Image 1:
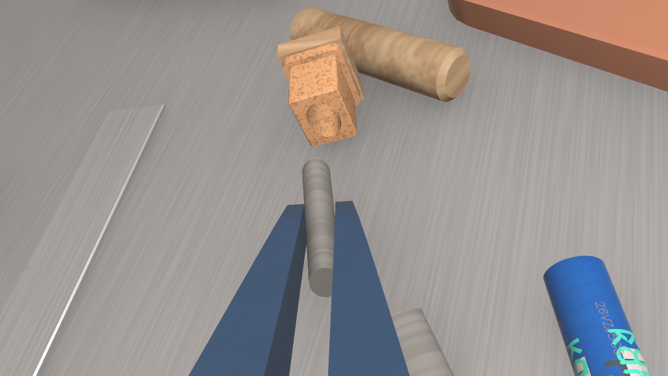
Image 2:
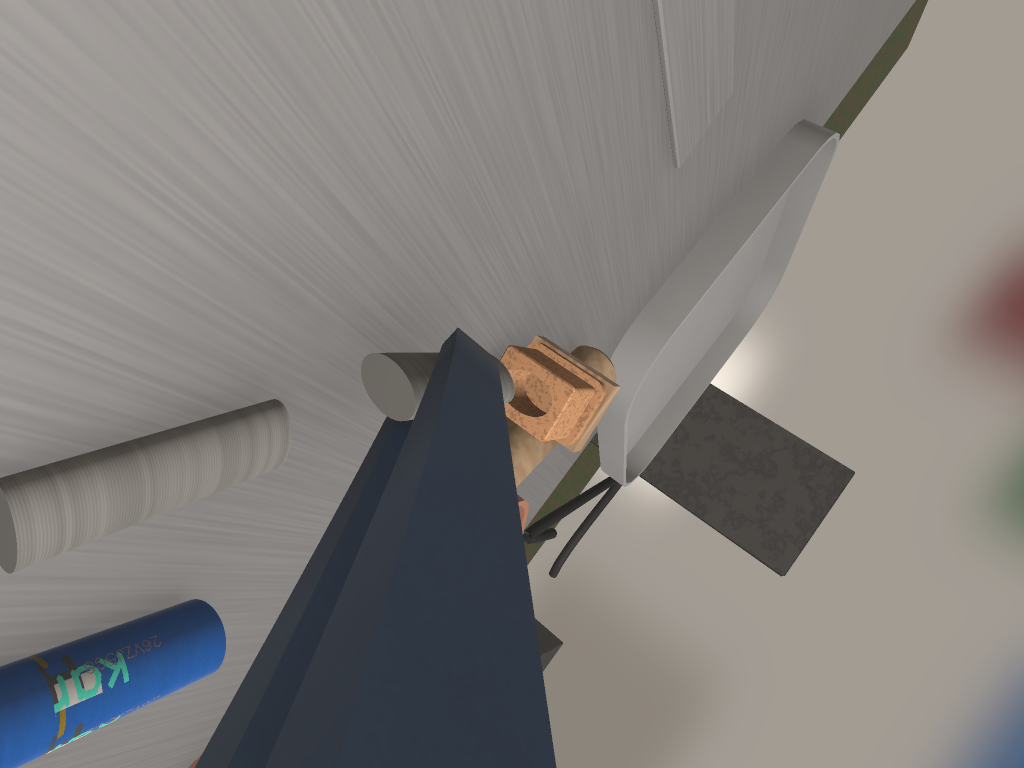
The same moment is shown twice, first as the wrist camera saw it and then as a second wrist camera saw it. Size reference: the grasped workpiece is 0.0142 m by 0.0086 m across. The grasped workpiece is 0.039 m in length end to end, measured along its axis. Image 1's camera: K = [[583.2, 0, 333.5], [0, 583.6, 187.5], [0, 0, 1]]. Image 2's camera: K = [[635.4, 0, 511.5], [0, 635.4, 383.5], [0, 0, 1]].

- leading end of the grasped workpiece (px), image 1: (316, 173)
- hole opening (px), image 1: (323, 120)
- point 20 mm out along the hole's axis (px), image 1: (325, 166)
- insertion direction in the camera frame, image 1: [-0.03, -0.78, 0.63]
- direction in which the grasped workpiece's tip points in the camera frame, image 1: [-0.08, -0.75, 0.66]
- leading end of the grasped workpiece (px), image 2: (491, 377)
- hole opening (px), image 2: (525, 392)
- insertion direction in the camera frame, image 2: [0.42, 0.02, 0.91]
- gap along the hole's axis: 21.2 mm
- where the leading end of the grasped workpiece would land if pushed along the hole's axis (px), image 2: (528, 379)
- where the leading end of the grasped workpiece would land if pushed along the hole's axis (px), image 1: (315, 124)
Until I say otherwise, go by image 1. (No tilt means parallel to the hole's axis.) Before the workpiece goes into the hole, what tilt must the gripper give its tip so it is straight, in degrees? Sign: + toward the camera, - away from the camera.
+2°
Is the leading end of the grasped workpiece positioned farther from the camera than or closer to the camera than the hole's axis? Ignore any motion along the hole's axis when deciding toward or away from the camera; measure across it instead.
farther
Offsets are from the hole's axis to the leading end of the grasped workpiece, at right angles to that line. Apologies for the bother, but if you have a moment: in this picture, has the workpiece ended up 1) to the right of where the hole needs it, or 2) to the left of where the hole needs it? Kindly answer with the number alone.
2
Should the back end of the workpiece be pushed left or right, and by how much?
Left, 3°
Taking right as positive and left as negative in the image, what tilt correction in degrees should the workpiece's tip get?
3°
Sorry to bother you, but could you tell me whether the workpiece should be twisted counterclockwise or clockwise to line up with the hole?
Counterclockwise
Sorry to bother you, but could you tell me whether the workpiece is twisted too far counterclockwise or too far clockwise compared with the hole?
Clockwise
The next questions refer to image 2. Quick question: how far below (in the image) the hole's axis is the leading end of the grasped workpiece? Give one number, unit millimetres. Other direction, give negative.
-3.4
